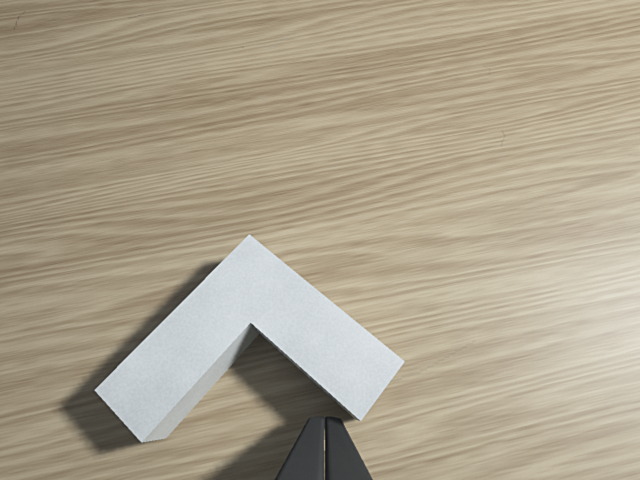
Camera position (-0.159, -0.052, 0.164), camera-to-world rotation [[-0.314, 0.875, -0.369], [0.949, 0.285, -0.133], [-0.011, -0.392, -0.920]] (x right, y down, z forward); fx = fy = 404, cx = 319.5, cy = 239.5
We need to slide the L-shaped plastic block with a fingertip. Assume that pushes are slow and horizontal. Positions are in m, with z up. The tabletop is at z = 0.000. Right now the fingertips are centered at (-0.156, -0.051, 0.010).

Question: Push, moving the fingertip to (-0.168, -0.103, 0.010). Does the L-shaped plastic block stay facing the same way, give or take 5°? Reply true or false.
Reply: false
